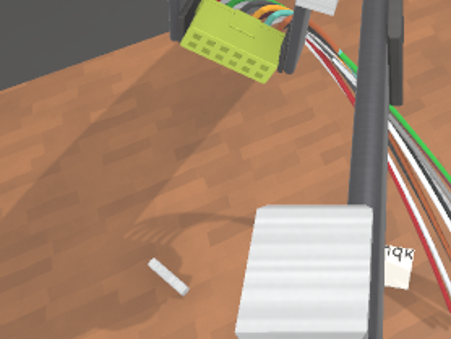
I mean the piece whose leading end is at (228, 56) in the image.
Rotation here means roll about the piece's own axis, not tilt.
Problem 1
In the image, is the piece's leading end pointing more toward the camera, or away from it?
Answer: Toward
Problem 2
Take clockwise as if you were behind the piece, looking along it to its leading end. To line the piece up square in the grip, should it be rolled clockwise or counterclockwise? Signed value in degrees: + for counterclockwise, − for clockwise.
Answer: -17
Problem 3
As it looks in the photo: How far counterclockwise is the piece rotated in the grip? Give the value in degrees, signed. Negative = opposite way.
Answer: -17
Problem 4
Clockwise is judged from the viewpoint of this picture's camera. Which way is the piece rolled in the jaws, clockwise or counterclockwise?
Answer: Clockwise
